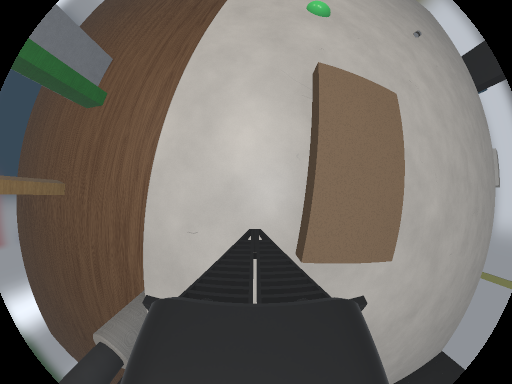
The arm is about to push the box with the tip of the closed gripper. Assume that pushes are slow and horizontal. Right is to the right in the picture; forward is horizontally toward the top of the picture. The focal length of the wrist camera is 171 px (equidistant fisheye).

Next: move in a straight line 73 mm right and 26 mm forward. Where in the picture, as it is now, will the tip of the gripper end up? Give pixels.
(345, 196)

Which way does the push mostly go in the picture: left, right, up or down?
right

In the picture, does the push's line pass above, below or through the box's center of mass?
Below it

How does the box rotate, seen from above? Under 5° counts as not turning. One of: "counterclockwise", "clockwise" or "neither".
counterclockwise

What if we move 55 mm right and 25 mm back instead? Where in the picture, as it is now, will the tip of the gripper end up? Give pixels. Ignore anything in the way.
(322, 259)

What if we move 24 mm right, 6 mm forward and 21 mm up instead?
(293, 229)
